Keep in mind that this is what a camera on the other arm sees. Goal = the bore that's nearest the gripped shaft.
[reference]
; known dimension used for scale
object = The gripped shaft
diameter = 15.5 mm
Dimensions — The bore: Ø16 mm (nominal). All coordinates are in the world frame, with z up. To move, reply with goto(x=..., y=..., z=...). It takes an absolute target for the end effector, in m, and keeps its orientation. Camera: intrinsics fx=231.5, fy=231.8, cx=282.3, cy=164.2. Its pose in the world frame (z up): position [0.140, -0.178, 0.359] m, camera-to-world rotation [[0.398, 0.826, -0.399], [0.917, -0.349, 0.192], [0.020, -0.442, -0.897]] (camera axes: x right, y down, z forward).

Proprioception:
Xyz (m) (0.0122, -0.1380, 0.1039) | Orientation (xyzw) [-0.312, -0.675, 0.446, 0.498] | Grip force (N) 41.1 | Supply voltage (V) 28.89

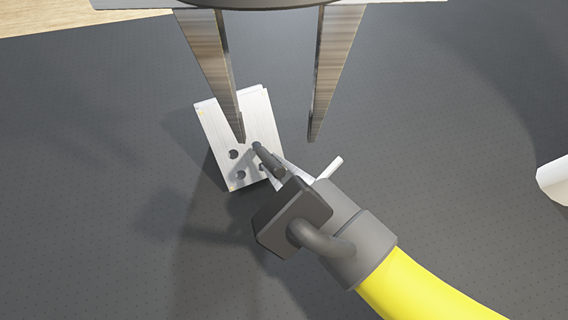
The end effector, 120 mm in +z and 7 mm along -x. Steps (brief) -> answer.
Now at (0.0122, -0.1380, 0.1039)
Move by (-0.0070, 0.0000, 0.1200)
x: 0.0122 - 0.0070 = 0.0052
y: -0.1380 + 0.0000 = -0.1380
z: 0.1039 + 0.1200 = 0.2239
Final answer: goto(x=0.0052, y=-0.1380, z=0.2239)
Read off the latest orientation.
[-0.312, -0.675, 0.446, 0.498]
